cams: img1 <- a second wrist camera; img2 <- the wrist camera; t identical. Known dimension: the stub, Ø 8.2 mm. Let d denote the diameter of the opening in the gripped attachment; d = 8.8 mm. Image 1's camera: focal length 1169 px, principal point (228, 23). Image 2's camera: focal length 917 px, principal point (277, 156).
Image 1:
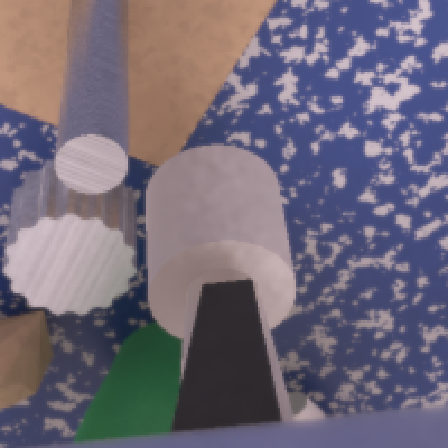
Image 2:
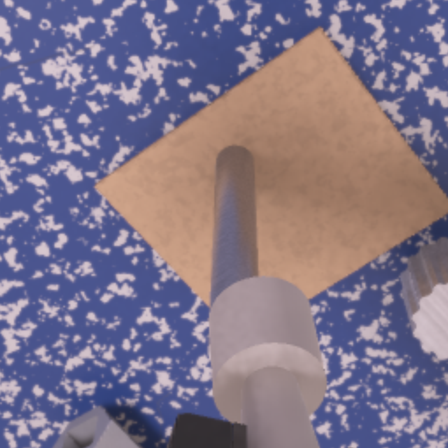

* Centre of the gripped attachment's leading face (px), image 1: (212, 195)
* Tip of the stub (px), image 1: (91, 164)
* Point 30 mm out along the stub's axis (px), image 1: (80, 367)
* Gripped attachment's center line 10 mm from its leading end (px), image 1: (219, 264)
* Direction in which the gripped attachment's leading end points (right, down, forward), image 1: [-0.08, -0.55, 0.83]
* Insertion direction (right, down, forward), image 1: [-0.07, -0.50, 0.86]
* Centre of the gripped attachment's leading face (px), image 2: (260, 317)
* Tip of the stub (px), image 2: (235, 351)
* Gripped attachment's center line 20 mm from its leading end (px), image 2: (275, 423)
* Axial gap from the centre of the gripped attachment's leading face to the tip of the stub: 8.8 mm
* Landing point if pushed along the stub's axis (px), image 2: (258, 280)
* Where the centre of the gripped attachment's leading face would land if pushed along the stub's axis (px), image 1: (207, 145)
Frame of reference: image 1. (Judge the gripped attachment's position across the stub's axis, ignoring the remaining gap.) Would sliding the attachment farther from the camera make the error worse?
No
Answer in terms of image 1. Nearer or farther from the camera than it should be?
nearer
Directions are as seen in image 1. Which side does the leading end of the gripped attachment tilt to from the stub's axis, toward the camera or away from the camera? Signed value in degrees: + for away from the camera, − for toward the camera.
-4
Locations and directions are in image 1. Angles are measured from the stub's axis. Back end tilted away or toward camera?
away
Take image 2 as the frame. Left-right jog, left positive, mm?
3.7 mm
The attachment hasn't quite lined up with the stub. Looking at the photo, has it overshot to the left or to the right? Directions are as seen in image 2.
It has overshot to the right.
